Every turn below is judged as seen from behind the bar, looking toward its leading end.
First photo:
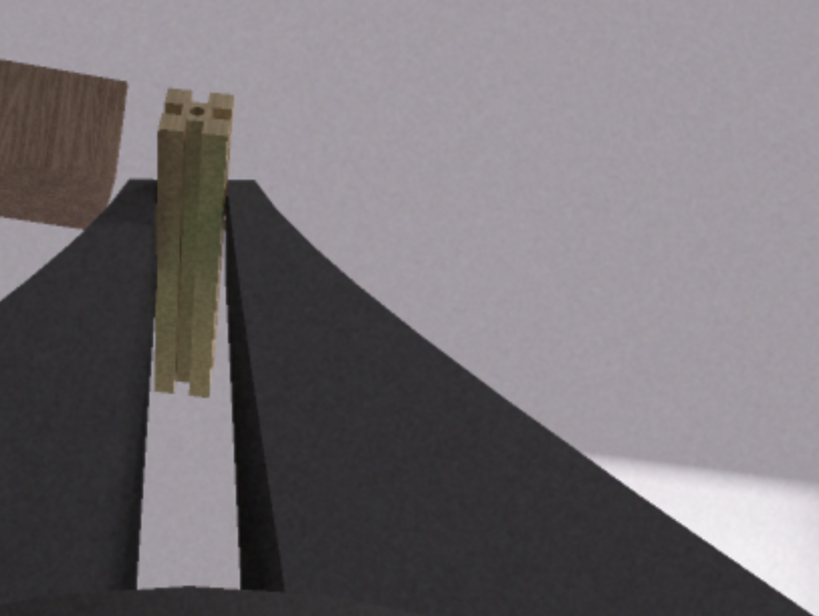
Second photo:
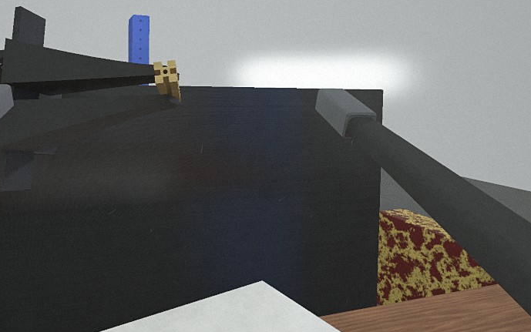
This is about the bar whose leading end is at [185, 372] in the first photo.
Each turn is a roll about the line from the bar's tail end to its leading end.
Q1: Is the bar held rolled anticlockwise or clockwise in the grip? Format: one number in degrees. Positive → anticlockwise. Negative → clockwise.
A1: -7
